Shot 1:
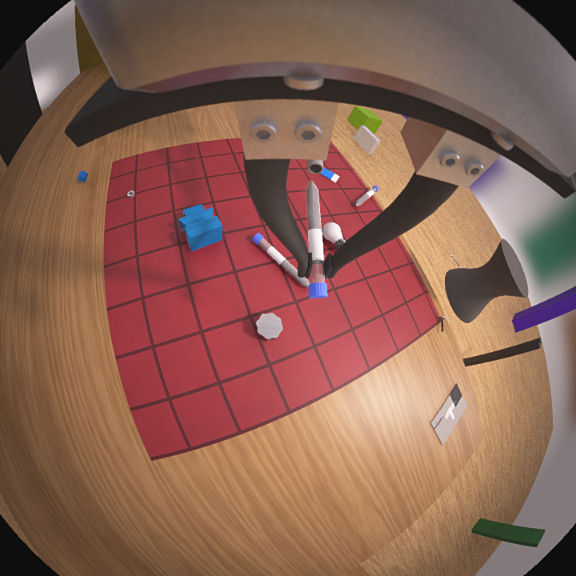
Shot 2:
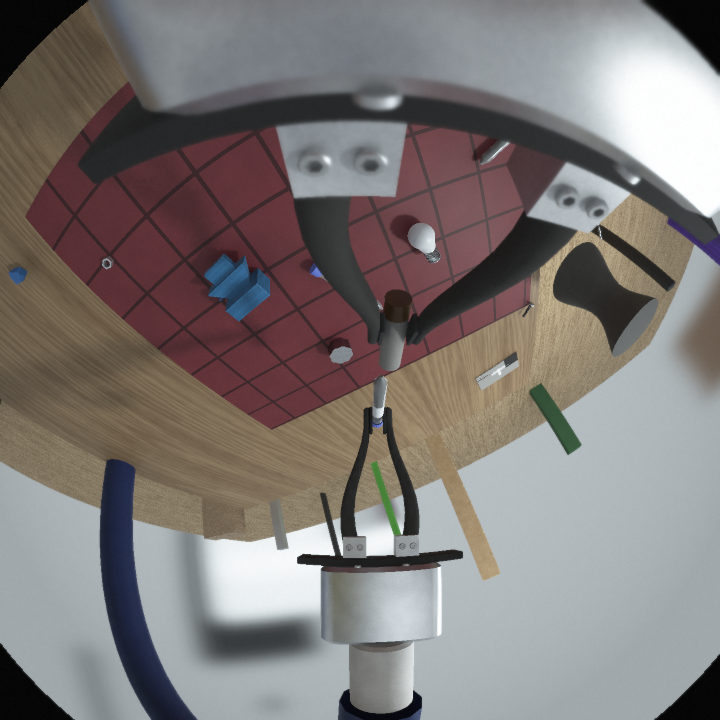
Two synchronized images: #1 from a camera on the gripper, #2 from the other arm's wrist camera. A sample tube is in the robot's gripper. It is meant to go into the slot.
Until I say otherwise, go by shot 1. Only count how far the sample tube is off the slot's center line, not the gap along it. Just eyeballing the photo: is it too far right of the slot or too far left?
It's too far left.
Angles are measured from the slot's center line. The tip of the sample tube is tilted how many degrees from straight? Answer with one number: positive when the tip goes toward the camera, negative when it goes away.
+6°
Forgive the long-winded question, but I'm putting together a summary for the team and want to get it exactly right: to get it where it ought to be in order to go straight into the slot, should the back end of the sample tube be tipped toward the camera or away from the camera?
Toward
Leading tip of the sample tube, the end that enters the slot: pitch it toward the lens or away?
Away
